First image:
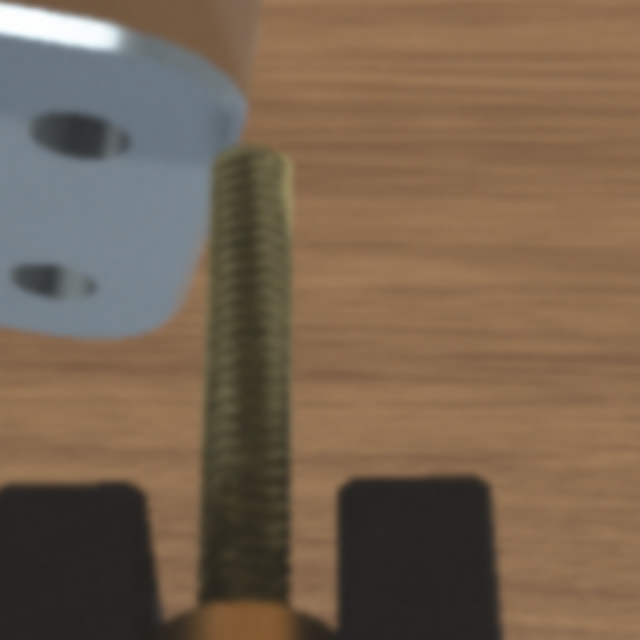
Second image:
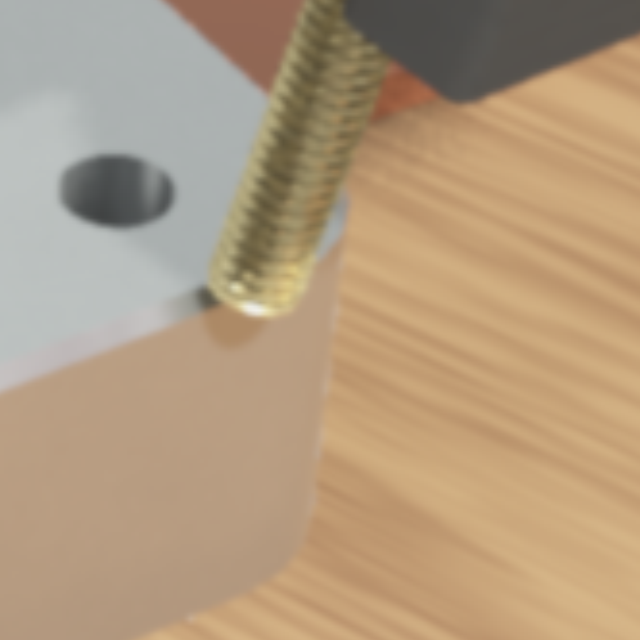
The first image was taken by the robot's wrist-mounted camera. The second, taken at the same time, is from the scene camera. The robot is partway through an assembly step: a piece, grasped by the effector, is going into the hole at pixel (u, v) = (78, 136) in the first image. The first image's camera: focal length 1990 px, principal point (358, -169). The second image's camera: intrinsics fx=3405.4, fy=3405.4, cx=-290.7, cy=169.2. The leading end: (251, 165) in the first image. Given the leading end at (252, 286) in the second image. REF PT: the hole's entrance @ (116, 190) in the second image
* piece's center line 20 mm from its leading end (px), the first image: (247, 420)
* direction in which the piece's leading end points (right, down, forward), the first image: [-0.02, -0.70, 0.71]
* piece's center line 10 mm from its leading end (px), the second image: (300, 158)
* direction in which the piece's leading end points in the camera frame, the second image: [-0.18, 0.78, 0.60]
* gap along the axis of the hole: 0.7 mm
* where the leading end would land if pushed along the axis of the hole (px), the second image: (251, 295)
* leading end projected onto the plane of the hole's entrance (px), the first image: (252, 156)
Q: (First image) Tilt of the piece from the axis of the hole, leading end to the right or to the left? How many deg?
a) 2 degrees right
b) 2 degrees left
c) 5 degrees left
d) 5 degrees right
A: c
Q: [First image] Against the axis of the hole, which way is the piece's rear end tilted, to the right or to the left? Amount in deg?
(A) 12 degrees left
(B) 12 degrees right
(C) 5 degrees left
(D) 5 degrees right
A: D
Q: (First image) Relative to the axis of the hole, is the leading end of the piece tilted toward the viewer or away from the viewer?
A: away
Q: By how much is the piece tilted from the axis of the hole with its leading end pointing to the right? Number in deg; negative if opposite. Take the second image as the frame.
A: -12
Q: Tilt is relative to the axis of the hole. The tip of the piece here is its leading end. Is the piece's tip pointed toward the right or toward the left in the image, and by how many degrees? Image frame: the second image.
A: Toward the left, 12°
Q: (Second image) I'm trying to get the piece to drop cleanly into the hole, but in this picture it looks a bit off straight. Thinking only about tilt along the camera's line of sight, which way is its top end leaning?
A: Away from the camera
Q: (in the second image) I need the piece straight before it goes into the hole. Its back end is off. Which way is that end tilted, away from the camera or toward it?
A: Away from the camera.
